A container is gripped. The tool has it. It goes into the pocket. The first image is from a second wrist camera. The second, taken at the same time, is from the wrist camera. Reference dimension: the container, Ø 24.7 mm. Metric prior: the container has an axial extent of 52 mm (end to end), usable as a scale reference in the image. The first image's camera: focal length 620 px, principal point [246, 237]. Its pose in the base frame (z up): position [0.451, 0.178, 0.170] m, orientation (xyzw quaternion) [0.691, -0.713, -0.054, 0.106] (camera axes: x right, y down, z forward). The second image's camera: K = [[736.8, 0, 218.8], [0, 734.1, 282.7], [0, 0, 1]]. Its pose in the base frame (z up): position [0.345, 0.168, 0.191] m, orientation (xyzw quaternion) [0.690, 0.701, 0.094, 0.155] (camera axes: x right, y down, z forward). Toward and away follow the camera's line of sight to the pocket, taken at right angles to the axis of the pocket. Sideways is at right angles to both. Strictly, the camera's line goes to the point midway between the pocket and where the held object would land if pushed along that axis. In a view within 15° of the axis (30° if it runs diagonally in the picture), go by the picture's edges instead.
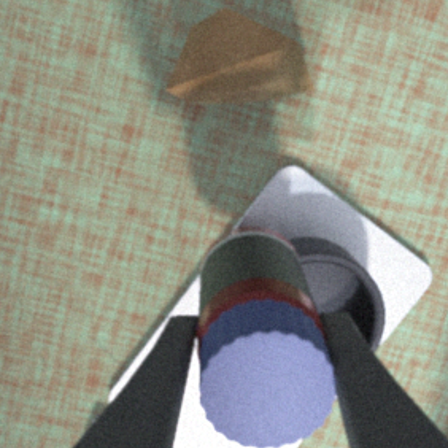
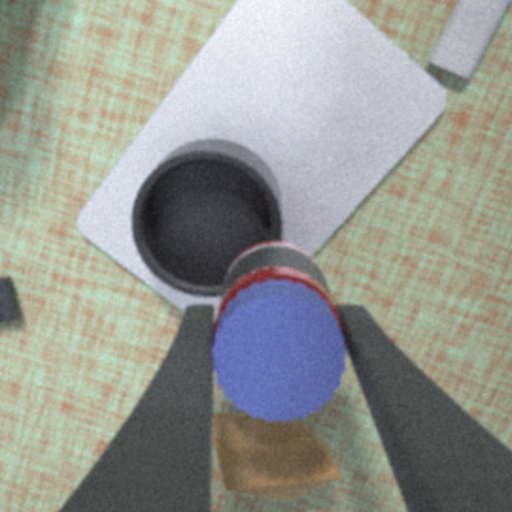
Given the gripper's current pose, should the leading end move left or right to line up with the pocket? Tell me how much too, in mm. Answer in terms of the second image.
19.3 mm left
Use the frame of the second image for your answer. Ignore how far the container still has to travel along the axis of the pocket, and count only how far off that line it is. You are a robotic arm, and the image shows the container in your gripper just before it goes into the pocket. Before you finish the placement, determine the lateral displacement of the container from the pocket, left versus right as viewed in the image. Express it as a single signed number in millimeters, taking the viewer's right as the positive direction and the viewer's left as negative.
+19.3 mm
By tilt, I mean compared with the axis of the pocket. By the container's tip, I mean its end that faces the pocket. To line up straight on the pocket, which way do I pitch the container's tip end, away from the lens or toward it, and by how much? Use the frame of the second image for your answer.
Toward the lens, 7.4°
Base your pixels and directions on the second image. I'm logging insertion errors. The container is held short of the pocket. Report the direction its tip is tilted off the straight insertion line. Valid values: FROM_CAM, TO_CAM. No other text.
FROM_CAM
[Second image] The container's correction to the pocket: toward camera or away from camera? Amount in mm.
Toward camera, 11.9 mm.
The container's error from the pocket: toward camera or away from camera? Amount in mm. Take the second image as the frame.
Away from camera, 11.9 mm.
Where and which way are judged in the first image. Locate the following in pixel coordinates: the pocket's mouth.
[316, 322]
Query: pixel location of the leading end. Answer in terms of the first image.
[250, 270]
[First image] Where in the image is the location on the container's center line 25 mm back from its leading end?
[257, 317]
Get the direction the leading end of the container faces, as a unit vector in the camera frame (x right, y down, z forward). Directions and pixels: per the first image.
[-0.05, -0.35, 0.94]
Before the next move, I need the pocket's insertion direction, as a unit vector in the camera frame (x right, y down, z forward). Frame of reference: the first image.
[-0.08, -0.22, 0.97]
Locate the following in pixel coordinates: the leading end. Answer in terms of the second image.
[274, 289]
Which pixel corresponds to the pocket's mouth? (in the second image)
[205, 227]
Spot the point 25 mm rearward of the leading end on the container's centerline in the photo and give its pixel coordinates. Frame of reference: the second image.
[276, 317]
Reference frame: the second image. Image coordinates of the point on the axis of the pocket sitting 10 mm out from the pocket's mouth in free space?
[201, 239]
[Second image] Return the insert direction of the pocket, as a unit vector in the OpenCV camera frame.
[0.09, -0.35, 0.93]
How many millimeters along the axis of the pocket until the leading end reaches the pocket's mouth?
1.5 mm
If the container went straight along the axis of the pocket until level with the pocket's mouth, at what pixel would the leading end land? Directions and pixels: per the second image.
[274, 287]
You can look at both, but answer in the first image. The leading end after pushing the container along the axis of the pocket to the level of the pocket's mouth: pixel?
[249, 268]
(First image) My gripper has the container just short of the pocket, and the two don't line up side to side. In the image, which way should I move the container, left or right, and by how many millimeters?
Right, 10.3 mm
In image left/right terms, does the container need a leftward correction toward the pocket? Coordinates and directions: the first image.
No
